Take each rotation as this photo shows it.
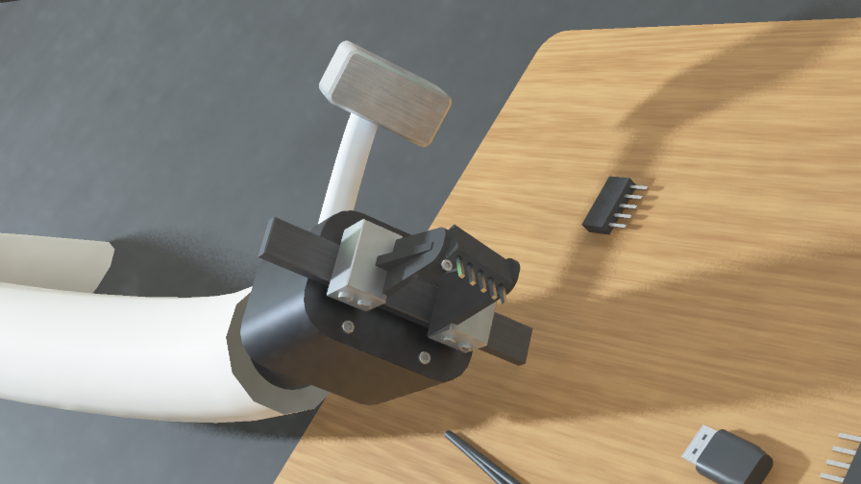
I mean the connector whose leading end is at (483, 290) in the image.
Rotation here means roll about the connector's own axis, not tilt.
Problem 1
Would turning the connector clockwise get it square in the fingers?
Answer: no

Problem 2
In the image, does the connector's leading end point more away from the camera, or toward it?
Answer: toward
